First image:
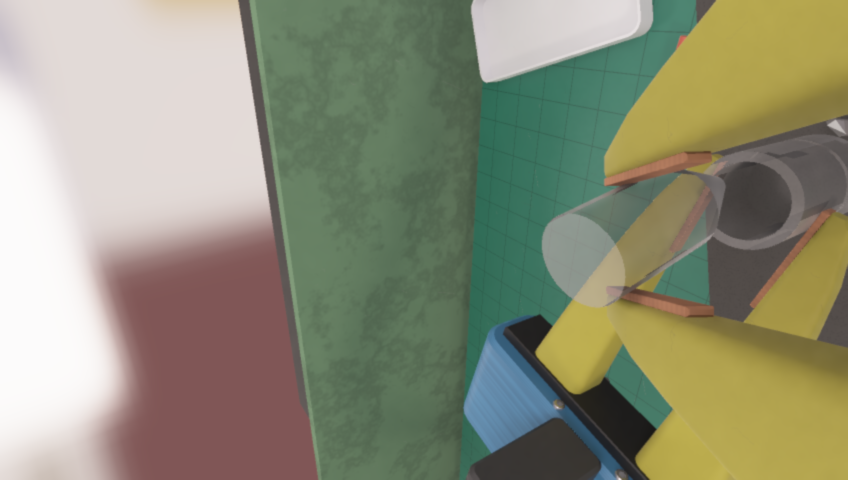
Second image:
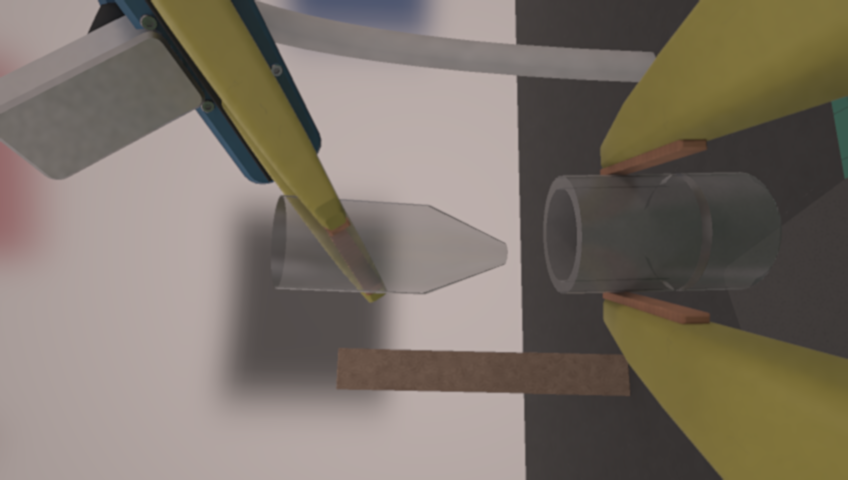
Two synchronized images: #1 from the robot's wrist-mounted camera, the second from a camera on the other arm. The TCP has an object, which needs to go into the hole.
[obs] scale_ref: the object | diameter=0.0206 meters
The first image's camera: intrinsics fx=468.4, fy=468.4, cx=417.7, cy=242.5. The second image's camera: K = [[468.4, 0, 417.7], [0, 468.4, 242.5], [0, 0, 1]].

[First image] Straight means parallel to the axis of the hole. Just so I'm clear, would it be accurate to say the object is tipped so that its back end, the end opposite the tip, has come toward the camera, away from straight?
No

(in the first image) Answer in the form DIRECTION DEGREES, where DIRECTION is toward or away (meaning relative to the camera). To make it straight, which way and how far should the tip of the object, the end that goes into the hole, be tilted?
away 2

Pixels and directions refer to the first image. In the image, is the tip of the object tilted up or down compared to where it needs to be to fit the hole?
up

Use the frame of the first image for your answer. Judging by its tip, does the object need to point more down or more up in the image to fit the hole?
down

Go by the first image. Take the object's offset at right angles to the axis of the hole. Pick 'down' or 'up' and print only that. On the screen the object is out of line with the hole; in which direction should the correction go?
down

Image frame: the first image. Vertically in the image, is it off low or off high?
High

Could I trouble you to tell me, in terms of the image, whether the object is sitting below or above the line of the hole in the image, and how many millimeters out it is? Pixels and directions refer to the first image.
Above, 6.2 mm
